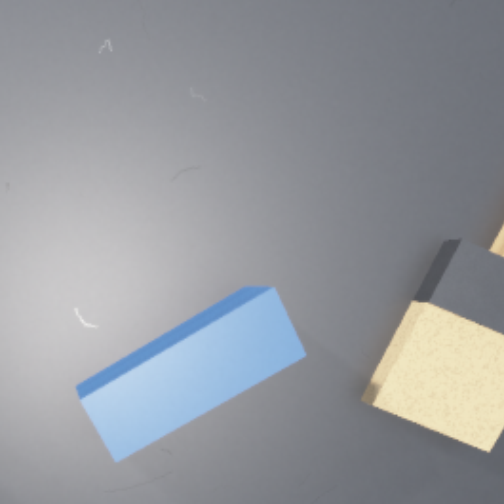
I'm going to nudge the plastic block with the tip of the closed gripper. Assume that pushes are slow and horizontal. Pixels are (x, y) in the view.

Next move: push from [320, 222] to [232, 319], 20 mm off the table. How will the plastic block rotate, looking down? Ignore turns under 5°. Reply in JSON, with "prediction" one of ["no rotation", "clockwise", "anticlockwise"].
{"prediction": "no rotation"}
